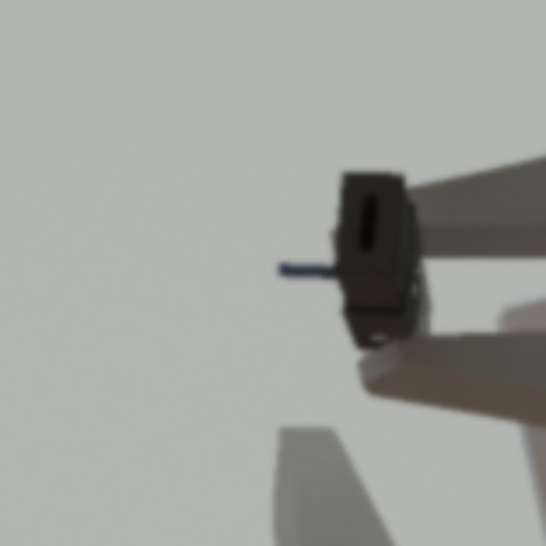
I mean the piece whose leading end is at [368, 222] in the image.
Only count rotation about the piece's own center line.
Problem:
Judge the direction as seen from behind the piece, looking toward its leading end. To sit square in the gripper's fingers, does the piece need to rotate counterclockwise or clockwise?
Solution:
Clockwise

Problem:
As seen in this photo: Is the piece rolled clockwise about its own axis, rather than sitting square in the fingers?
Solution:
Yes

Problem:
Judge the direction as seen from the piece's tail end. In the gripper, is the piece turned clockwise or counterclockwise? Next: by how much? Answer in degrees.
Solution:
17° counterclockwise
